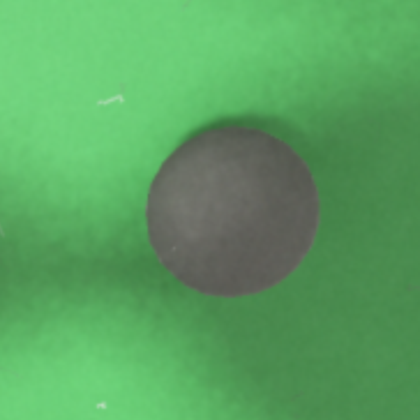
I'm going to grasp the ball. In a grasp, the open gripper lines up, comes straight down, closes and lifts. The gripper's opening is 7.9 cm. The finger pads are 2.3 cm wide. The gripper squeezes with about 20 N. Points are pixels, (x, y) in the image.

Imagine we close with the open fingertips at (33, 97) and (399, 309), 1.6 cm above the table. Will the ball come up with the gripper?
Yes
